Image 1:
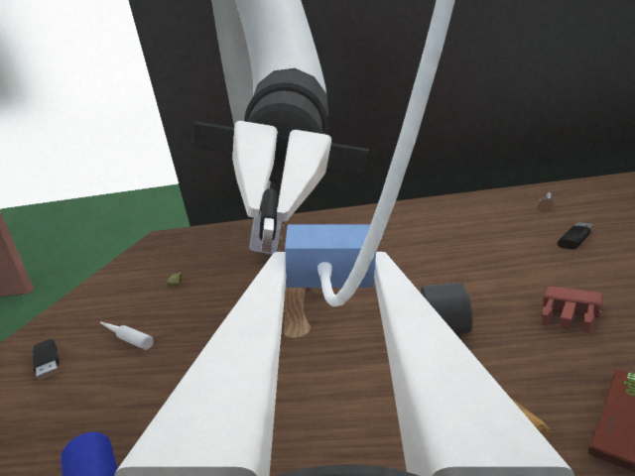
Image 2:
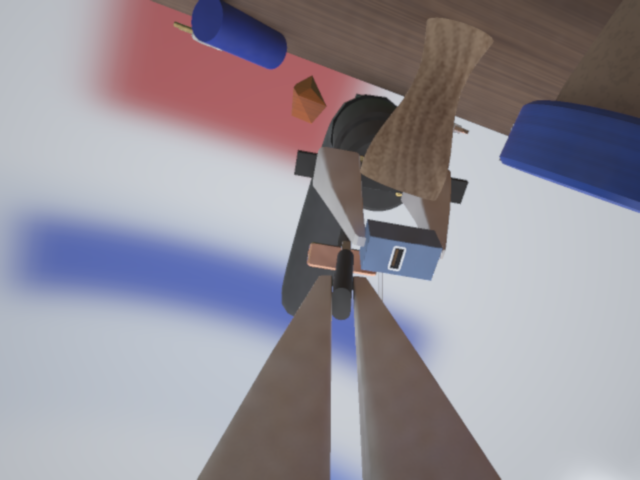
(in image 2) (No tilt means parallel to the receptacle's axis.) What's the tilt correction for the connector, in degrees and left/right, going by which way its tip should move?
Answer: 3° left
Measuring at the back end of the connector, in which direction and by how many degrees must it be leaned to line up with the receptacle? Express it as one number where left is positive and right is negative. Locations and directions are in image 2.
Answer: -3°
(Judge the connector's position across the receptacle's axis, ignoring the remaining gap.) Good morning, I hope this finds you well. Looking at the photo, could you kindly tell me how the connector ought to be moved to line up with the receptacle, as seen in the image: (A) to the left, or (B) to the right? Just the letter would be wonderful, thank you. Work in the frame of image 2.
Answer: B
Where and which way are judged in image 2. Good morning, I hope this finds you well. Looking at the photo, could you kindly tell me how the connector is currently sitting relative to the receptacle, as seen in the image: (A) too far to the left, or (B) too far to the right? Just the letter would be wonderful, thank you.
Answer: A
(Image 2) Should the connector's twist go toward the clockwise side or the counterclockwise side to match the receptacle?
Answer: clockwise
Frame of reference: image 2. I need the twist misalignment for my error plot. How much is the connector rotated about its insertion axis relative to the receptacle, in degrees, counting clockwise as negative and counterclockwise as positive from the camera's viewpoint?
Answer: 9°
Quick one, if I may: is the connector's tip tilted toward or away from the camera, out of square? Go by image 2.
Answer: Away
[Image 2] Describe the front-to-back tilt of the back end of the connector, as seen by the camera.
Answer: Leaning toward the camera
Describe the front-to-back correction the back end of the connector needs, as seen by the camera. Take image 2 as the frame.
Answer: Leaning away from the camera
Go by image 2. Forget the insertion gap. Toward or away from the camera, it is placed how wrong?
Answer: Too much toward the camera
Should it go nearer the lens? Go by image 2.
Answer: No
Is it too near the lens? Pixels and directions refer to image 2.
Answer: Yes
